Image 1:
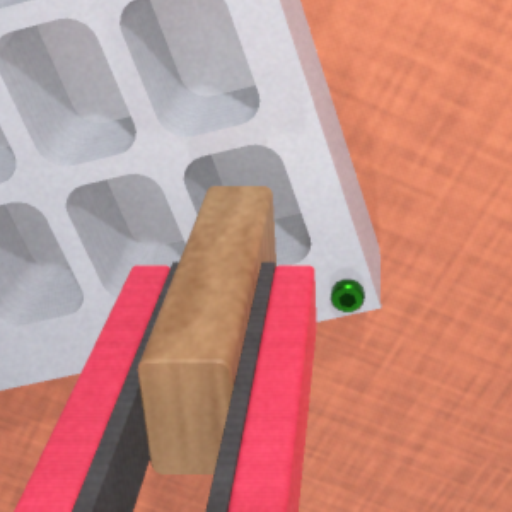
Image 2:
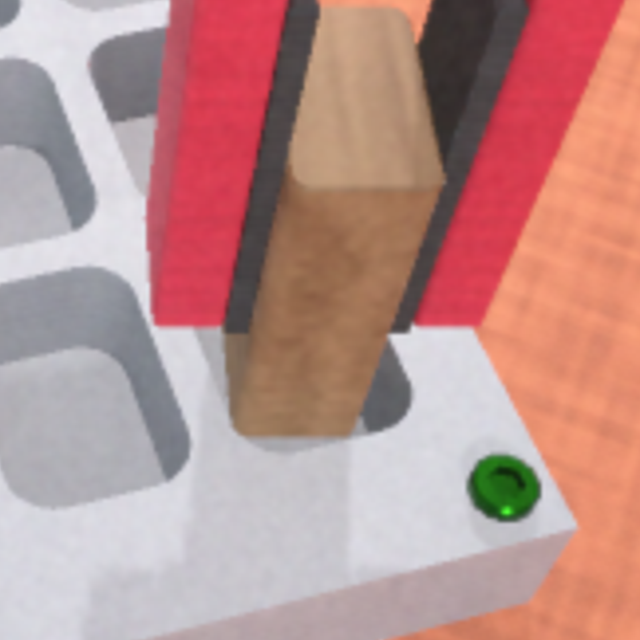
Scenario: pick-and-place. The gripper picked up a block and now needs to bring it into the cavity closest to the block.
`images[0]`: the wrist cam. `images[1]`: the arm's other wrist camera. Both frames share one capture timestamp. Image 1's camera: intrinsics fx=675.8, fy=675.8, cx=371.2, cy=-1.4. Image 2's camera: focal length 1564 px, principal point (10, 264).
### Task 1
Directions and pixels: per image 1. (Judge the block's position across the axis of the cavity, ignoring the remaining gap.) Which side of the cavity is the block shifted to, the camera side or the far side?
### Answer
The far side, 3.7 mm.

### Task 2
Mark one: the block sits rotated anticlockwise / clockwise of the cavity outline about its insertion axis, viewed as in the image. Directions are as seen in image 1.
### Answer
clockwise

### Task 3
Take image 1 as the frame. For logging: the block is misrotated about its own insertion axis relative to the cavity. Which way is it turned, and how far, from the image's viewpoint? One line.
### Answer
clockwise 15 degrees
